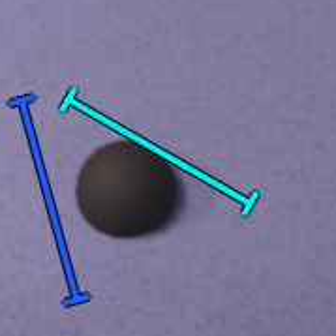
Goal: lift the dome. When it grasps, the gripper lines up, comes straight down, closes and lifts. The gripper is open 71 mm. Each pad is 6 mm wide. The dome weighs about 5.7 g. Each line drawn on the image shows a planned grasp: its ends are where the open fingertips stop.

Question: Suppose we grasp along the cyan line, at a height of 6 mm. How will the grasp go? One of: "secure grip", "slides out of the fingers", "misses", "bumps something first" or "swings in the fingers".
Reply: slides out of the fingers
